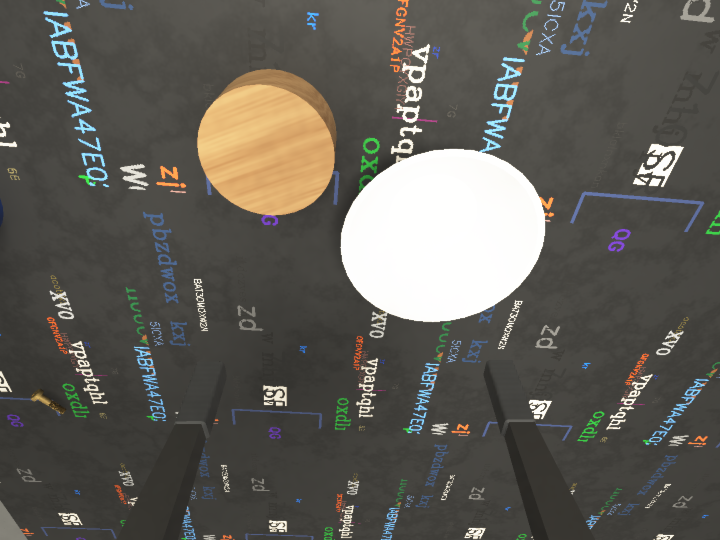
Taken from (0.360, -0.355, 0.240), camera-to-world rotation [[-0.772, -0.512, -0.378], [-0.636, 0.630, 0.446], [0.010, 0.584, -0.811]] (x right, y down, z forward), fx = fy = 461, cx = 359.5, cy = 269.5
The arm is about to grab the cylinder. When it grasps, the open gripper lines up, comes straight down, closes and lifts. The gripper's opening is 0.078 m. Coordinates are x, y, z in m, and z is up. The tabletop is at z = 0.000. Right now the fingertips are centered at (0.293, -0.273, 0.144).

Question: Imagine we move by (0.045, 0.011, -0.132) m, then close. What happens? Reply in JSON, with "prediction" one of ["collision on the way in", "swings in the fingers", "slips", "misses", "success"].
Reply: {"prediction": "success"}

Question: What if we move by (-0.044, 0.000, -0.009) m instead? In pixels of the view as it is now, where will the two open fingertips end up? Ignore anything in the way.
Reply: (342, 402) and (562, 401)

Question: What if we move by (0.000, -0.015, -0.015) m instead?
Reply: (261, 306) and (509, 305)
